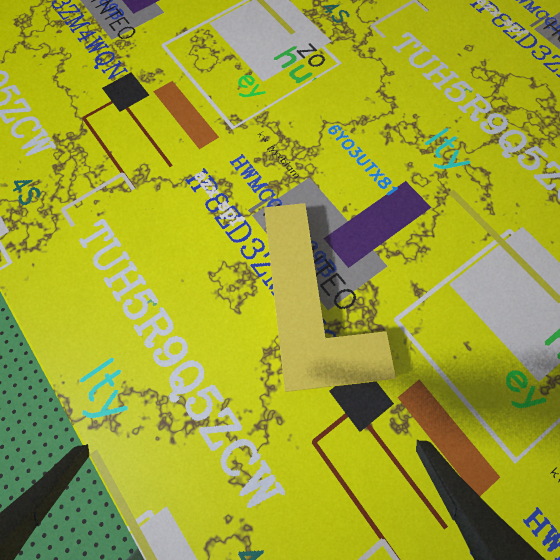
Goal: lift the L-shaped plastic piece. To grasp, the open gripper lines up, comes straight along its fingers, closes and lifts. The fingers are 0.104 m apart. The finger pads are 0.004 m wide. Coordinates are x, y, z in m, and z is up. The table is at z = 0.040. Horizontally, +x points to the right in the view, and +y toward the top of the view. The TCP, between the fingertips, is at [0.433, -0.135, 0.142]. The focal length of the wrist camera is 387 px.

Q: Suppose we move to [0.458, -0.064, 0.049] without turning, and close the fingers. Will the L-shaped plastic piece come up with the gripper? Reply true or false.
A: true
